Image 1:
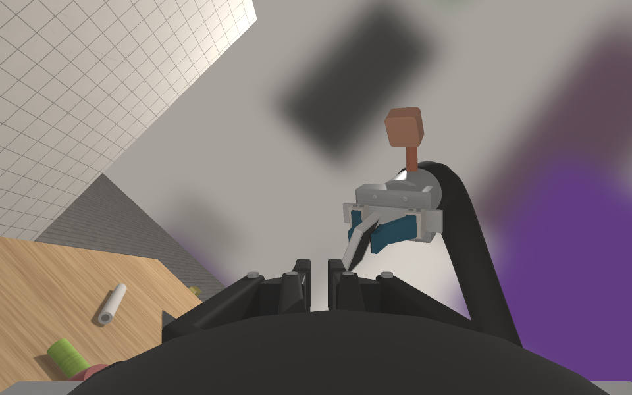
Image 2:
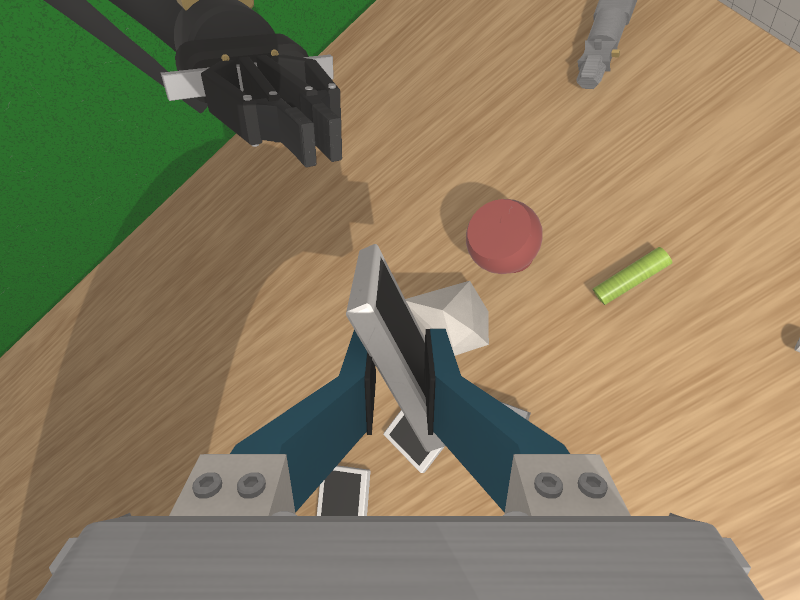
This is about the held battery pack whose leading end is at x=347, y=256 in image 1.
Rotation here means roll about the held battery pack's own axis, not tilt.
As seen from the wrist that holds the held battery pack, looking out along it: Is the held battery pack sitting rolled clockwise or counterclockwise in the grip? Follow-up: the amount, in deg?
Counterclockwise, 25°
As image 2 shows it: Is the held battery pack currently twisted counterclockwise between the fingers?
Yes
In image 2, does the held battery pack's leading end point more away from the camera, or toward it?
Away
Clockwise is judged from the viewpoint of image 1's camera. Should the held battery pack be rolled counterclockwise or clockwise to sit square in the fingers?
Counterclockwise
